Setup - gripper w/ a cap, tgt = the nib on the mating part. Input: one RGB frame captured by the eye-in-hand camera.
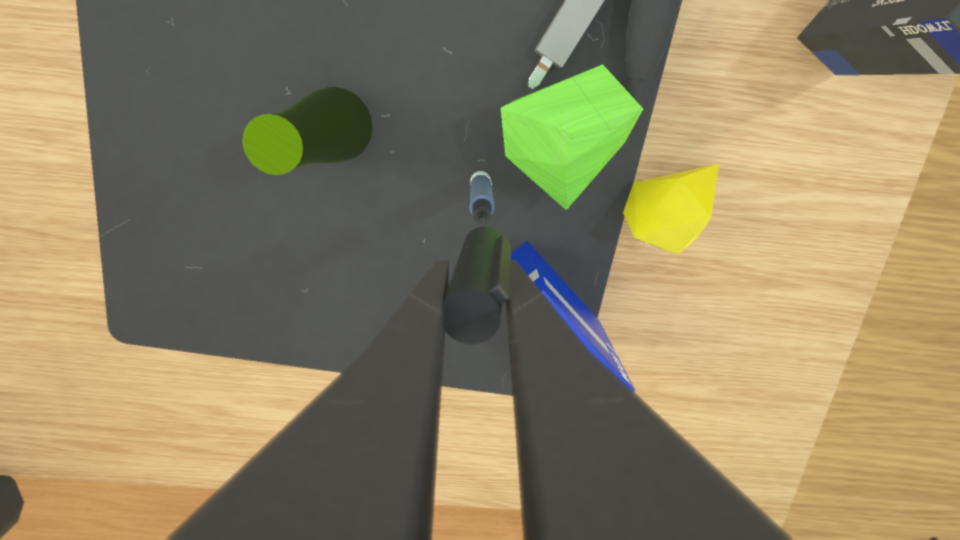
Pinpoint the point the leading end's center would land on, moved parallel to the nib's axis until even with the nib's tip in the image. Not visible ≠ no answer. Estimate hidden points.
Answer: (482, 214)
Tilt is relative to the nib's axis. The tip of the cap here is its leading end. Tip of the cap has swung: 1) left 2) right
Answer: 2
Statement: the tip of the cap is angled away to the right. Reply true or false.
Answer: true
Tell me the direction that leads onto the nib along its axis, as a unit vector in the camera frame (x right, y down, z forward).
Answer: [-0.01, -0.35, 0.94]
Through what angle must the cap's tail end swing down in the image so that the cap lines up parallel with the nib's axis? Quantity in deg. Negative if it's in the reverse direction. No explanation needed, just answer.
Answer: 1
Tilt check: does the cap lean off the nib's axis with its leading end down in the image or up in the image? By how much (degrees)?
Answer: 1° down
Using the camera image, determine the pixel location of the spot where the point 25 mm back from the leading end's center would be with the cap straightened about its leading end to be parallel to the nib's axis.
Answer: (486, 276)
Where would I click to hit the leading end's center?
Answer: (484, 246)
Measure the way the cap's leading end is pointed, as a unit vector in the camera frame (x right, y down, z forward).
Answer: [0.07, -0.33, 0.94]
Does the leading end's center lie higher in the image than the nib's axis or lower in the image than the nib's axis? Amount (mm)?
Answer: 2 mm higher
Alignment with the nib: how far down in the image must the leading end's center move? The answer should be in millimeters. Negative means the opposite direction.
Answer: 2
